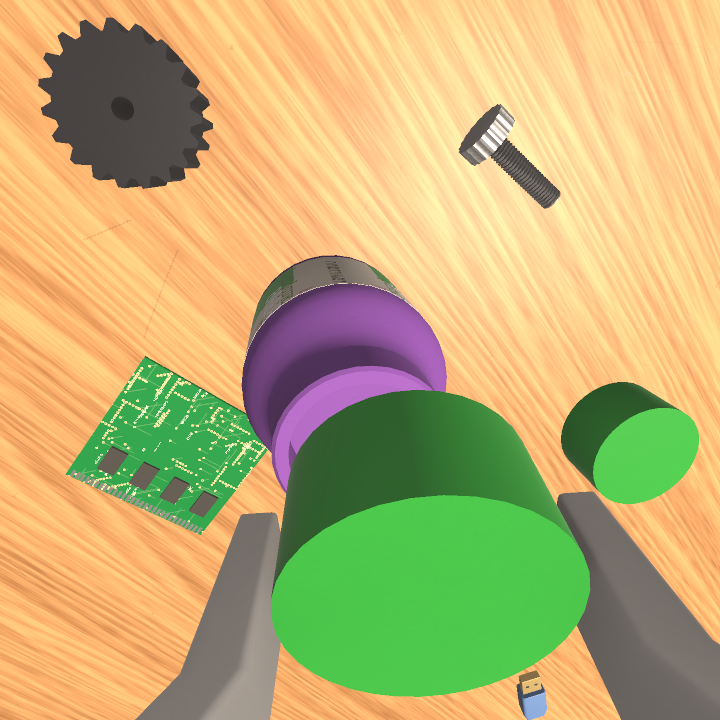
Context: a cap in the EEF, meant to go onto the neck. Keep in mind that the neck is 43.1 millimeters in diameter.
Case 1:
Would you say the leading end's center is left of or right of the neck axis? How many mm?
Right, 7 mm
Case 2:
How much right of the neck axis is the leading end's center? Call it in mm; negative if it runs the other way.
7
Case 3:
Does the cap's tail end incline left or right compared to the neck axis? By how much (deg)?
Left, 8°
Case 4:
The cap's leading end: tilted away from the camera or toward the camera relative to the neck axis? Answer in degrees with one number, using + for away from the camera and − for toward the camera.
-4
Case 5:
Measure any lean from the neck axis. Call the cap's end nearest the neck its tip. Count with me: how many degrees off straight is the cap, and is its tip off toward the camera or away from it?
4 degrees, toward the camera.
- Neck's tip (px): (364, 452)
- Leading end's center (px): (409, 491)
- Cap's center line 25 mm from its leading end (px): (428, 605)
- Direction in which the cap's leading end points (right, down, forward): [-0.03, -0.48, 0.88]
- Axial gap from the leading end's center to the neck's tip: 15 mm
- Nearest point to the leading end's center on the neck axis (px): (376, 494)
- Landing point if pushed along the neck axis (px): (393, 449)
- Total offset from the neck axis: 7 mm
